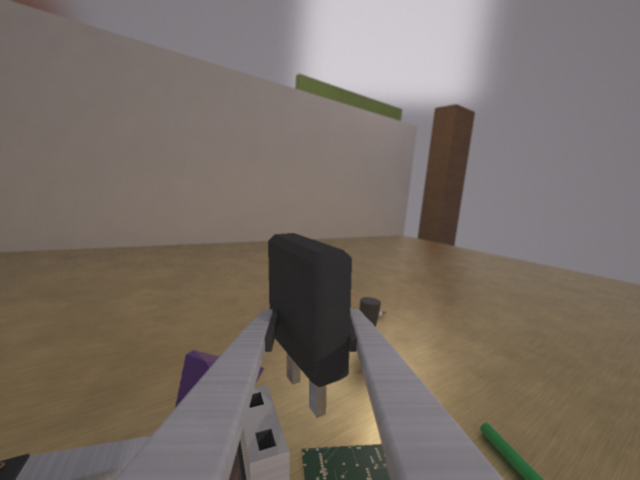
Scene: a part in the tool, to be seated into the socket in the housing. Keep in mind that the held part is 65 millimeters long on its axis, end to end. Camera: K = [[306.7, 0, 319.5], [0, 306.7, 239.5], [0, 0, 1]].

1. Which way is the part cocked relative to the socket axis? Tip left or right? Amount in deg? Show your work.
Tip at (304, 394)
50 mm back along its center line: (304, 278)
If it were straight, that would be at (305, 278)
The difference has a component of 0.5 px left
At about 2.6 px/mm, that's 0.5 / 2.6 = 0.2 mm
Its rear end leans asin(0.2 / 50) = 0° that way
So: 0°
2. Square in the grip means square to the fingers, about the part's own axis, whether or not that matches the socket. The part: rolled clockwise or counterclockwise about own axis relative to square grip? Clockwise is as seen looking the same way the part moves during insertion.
Counterclockwise
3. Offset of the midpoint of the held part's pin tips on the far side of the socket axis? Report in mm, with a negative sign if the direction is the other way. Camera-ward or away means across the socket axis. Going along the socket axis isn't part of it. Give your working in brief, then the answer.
Tip at (304, 394), socket at (260, 417)
Gap along the axis ≈ 5.2 mm
Pushed straight in, it lands at (304, 405)
Its miss has a component of 8.3 px farther from the camera
Scale that way ≈ 1.79 px/mm
Offset = 8.3 / 1.79 = 4.6 mm
So: 4.6
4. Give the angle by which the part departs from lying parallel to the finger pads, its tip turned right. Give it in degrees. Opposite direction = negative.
0
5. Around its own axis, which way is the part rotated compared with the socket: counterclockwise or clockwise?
Counterclockwise
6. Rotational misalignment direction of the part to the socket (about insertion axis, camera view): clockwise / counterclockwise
counterclockwise
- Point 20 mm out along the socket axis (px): (258, 371)
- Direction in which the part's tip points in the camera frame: [-0.01, 0.98, 0.18]
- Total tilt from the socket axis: 0°
